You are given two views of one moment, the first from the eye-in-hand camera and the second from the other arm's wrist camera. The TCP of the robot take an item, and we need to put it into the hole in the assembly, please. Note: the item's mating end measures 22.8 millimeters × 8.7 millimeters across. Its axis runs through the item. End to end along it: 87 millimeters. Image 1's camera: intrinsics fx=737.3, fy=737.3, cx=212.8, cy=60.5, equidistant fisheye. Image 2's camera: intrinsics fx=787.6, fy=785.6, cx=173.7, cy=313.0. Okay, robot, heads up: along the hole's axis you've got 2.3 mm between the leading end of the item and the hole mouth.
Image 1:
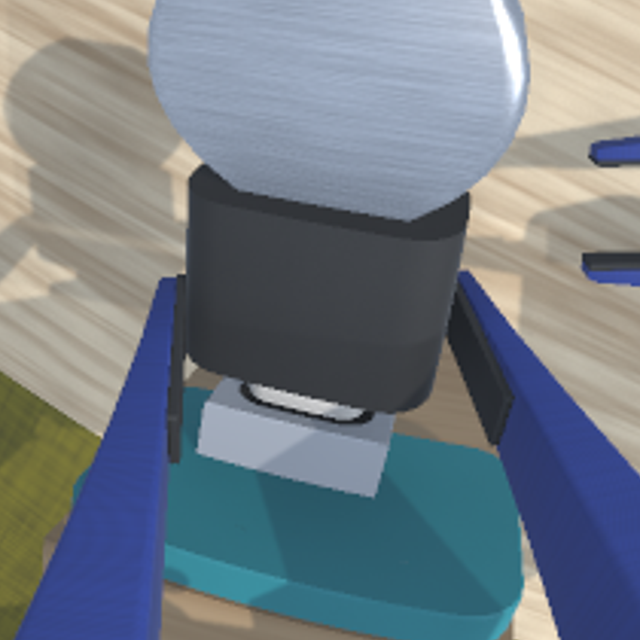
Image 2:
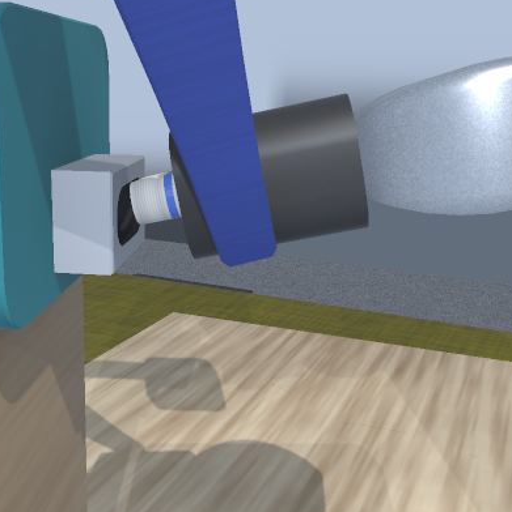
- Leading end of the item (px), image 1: (307, 396)
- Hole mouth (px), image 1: (306, 400)
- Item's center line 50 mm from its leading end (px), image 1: (334, 146)
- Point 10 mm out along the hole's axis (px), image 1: (316, 354)
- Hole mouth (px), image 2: (130, 210)
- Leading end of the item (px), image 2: (141, 200)
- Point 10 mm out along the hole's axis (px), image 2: (177, 212)
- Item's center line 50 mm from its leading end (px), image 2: (386, 151)
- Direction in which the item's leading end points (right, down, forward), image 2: [-0.97, 0.17, 0.17]
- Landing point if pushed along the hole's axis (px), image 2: (130, 199)
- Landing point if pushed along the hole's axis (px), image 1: (304, 406)
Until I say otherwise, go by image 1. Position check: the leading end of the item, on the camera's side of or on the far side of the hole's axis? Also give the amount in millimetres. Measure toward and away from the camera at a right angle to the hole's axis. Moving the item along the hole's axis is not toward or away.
Camera's side, 2.3 mm
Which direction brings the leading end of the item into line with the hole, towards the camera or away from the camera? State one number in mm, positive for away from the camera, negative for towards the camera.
2.3
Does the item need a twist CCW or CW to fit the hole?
It needs a 3° twist CCW.
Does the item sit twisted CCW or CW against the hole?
It sits twisted 3° CW.
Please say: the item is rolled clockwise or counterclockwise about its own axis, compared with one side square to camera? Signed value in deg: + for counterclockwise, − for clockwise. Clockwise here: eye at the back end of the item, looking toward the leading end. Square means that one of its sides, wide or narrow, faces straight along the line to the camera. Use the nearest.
-11
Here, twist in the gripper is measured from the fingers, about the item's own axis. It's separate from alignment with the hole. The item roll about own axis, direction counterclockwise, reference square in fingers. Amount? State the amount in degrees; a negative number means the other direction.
-22
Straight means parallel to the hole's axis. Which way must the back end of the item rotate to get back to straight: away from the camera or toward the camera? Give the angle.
Away from the camera, 13°
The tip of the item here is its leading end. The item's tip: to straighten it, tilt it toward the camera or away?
Toward, by 13°.
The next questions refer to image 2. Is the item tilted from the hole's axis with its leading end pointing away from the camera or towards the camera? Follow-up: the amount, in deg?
0 degrees
